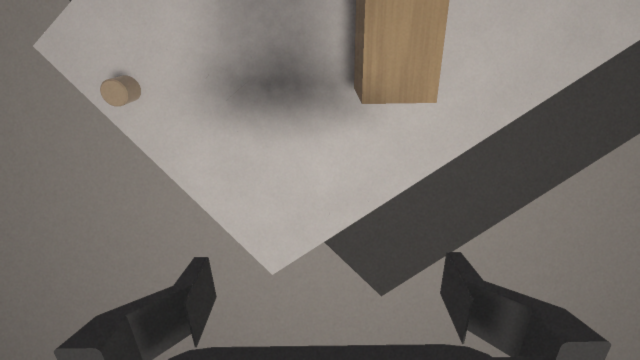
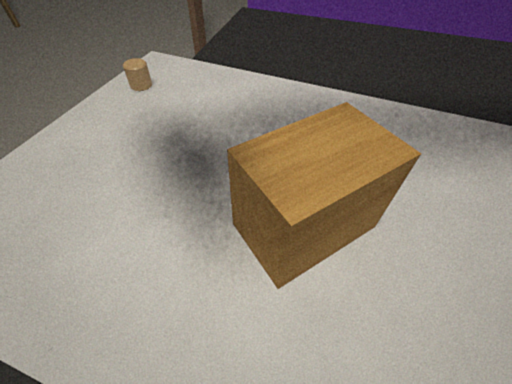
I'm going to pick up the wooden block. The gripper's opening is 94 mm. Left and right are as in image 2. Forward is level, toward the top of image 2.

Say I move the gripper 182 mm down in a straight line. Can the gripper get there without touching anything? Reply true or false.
true
